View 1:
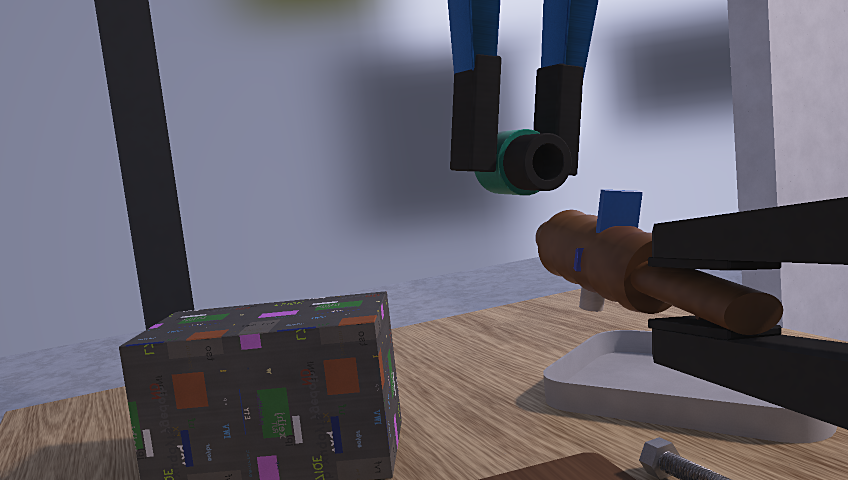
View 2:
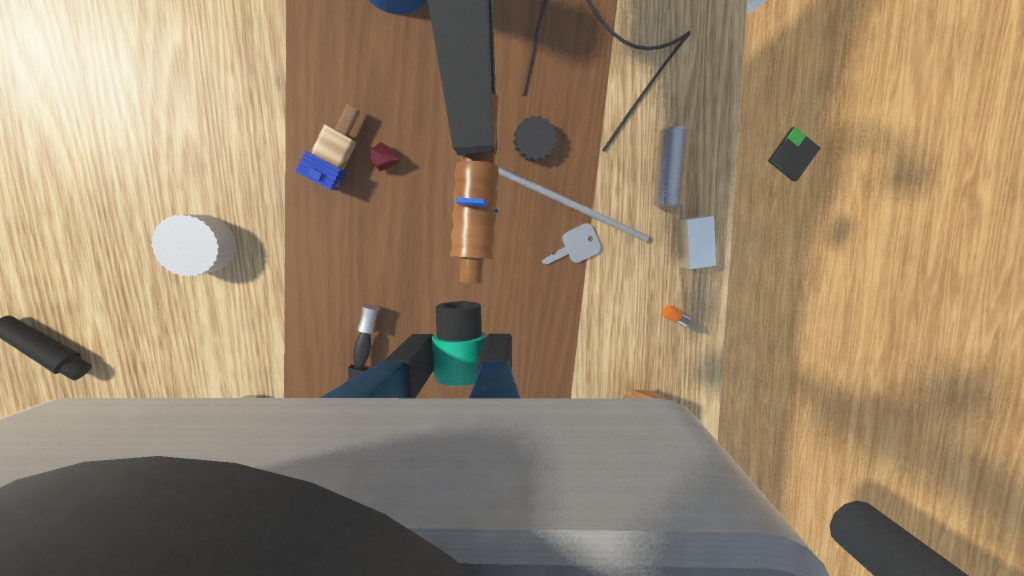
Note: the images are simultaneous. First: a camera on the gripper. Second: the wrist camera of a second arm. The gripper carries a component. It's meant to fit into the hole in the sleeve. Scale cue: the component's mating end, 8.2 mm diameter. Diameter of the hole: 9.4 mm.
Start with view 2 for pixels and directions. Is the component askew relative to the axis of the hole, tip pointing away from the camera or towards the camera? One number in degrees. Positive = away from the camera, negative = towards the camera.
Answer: -5
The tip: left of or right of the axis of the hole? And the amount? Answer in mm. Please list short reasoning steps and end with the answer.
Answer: Tip at [470, 282], hole at [458, 305]
Gap along the axis ≈ 4.7 mm
Pushed straight in, it lands at [471, 295]
Its miss has a component of 13.1 px right
Scale that way ≈ 2.87 px/mm
Offset = 13.1 / 2.87 = 4.6 mm
Answer: right, 4.6 mm
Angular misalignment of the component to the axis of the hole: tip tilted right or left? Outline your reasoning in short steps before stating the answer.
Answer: Tip at [470, 282]
30 mm back along its center line: [475, 200]
If it were straight, that would be at [468, 200]
The difference has a component of 7.3 px right
At about 2.77 px/mm, that's 7.3 / 2.77 = 2.6 mm
Its back end leans asin(2.6 / 30) = 5° that way, so its tip points left
Answer: left
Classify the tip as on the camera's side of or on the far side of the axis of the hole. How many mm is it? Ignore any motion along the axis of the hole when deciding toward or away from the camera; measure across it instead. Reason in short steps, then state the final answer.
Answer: View 2: tip at [470, 282], hole at [458, 305]
View 1: tip at [549, 236], hole at [548, 162]
Let g be the gap along the axis, d the offset away from view 2's camera, and s the offset to the right in view 2
s ≈ 4.6 mm
In view 2 it looks 8.1 mm out along the axis: 0.98 g + 0.19 d = 8.1
In view 1 it looks 18.6 mm across the axis (down is positive): 1.0 d + 0.09 s = 18.6
Solving: g = 4.7 mm, d = 18.2 mm
Answer: far side, 18.2 mm
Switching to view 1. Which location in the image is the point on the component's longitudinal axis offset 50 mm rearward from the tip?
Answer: [681, 286]
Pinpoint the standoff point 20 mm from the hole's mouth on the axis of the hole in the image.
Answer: [597, 161]
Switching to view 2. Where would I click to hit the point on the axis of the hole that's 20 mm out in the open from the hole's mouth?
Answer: [456, 244]
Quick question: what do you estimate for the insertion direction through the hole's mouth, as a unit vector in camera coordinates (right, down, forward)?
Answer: [0.02, 0.99, 0.15]
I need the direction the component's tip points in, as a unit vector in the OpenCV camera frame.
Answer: [-0.06, 1.00, 0.06]
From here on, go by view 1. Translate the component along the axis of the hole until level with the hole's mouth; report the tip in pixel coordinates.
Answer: [538, 234]
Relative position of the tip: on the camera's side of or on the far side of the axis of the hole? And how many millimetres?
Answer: camera's side, 1.2 mm
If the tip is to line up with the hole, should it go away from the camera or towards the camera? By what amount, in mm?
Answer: away, 1.2 mm
